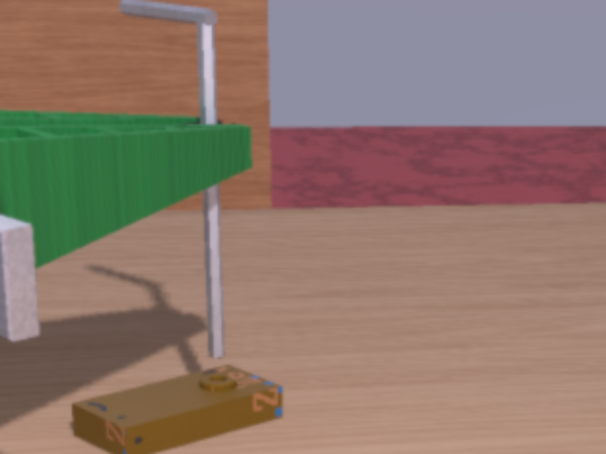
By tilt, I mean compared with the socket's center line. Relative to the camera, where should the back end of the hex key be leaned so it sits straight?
Toward the camera
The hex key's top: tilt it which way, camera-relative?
Toward the camera.
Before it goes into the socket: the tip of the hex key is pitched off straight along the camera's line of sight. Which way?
Toward the lens
